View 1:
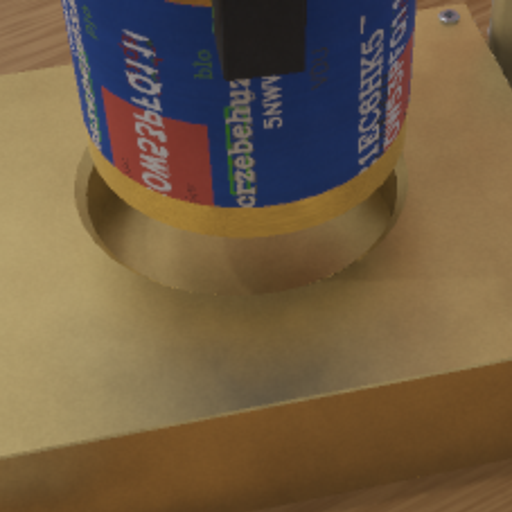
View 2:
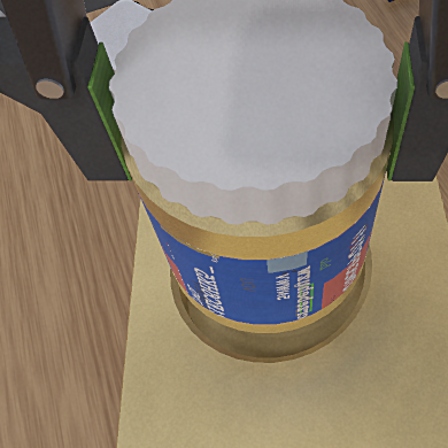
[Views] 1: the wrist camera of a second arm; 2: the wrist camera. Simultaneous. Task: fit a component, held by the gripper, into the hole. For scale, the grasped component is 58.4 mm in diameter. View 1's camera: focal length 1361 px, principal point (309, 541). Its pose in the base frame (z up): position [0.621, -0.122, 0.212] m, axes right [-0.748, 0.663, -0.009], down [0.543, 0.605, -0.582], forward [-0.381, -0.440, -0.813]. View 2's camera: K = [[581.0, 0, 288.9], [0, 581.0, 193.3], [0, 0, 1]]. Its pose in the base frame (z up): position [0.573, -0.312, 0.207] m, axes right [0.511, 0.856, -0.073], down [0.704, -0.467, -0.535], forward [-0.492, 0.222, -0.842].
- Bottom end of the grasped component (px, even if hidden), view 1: (247, 129)
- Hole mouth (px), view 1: (241, 177)
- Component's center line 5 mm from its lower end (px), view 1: (246, 107)
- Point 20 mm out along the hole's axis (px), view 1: (236, 88)
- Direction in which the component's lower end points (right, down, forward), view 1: [0.01, 0.53, 0.85]
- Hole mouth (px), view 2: (270, 261)
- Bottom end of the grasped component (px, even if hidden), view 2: (268, 240)
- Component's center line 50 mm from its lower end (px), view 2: (259, 138)
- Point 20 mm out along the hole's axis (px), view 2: (263, 231)
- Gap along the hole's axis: 11 mm
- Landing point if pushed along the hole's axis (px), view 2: (271, 257)
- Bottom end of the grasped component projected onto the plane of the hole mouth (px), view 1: (250, 178)
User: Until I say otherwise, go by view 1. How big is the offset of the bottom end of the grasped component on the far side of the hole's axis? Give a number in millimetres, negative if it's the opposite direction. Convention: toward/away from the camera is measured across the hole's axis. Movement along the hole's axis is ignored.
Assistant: 0
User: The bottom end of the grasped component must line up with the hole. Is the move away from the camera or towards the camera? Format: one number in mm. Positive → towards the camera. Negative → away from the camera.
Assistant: 0
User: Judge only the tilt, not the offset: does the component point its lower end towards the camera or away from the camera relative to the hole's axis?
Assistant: Away
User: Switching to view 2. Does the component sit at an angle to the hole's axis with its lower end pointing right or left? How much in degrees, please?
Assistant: Left, 3.5°
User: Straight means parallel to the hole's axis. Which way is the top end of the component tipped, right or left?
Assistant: It's tipped right.
